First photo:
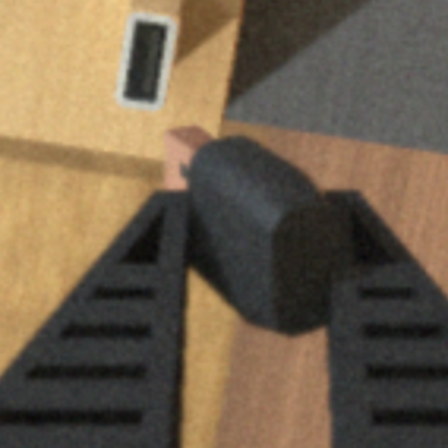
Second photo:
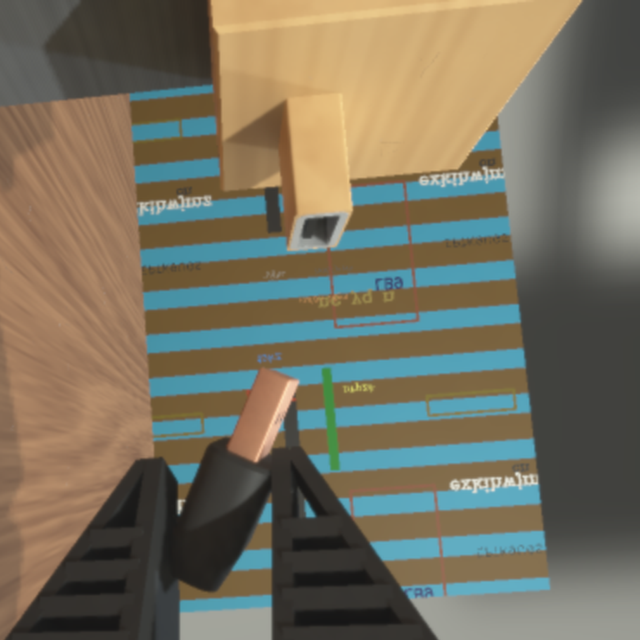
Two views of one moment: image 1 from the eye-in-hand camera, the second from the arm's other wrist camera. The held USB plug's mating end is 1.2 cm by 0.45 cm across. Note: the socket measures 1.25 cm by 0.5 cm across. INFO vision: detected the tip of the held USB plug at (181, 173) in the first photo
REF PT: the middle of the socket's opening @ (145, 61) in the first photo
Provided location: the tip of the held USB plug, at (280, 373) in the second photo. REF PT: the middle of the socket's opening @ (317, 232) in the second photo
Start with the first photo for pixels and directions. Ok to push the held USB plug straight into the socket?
Not yet. Tilt the held USB plug's tail end 26.1° left and 13.3° to the far side, pivoting on its tip. Turn it 9.5° clockwise, as seen from its tail end. Move the held USB plug 8 mm left and 5 mm to the near side. Then slide it straight in.
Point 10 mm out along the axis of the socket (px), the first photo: (138, 90)
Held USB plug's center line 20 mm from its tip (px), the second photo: (226, 503)
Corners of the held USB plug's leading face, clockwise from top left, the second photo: (259, 366), (271, 368), (299, 380), (291, 380)
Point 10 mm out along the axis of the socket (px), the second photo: (323, 298)
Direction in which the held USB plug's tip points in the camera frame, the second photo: [0.37, -0.92, -0.14]
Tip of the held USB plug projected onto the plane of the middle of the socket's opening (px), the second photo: (268, 224)
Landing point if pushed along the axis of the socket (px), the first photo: (191, 101)

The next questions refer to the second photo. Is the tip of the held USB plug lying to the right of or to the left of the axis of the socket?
Left

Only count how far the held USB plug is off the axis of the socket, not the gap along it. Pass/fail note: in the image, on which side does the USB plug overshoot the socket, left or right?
Left
